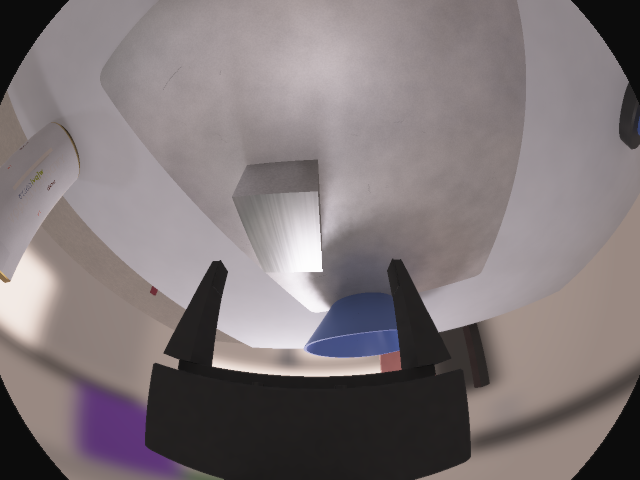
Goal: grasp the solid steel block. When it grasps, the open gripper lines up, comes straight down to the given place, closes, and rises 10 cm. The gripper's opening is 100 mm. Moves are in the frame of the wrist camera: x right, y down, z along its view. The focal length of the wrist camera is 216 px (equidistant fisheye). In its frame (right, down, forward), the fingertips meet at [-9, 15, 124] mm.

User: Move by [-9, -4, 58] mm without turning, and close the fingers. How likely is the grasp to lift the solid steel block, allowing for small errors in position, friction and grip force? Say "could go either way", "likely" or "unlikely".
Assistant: unlikely

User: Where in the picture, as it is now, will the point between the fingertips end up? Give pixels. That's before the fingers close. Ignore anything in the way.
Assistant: [298, 253]

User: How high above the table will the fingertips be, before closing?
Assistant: 6 mm
